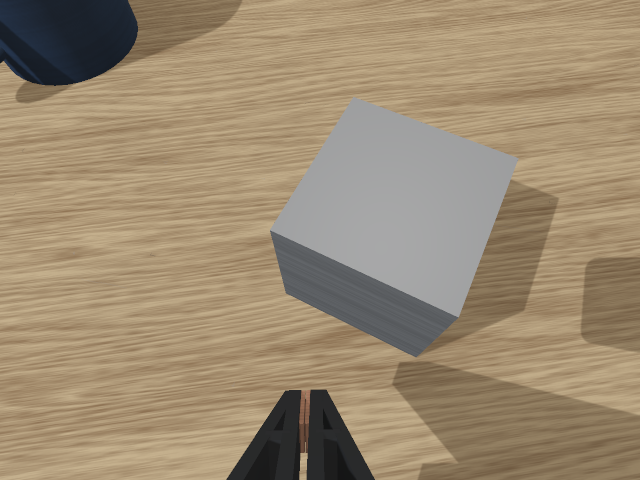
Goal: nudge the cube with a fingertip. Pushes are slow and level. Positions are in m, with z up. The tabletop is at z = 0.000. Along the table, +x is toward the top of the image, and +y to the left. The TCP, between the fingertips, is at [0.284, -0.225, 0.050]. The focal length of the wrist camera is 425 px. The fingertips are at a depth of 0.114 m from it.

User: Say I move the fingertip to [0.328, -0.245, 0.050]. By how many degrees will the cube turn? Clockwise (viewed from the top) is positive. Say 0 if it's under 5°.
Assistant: 0

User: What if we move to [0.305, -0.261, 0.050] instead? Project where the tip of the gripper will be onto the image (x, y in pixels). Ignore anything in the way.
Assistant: [432, 324]

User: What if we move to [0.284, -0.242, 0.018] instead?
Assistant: [362, 412]
